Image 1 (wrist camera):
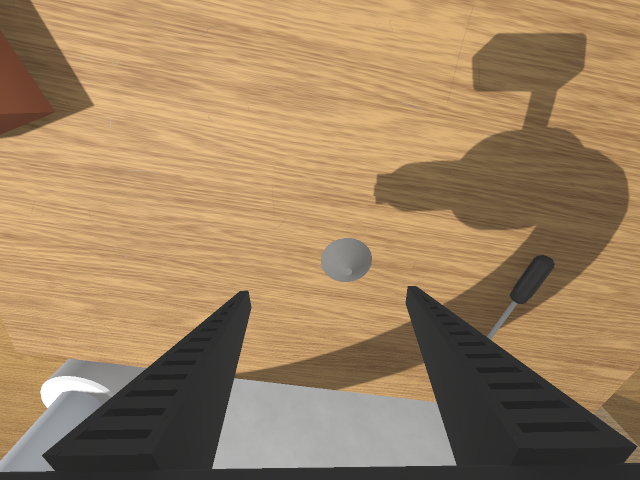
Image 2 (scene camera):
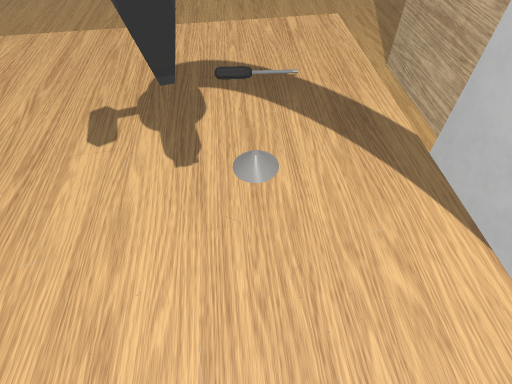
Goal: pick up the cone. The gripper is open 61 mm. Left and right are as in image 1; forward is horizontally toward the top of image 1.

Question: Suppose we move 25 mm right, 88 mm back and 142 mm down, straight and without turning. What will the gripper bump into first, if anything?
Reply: The table

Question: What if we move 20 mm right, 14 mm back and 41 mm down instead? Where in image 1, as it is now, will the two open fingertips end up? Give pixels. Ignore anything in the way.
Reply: (307, 272) and (419, 268)

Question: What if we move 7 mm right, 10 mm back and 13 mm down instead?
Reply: (275, 298) and (411, 294)

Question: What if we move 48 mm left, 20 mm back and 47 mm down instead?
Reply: (189, 274) and (295, 271)

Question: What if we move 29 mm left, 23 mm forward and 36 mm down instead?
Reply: (201, 212) and (330, 207)
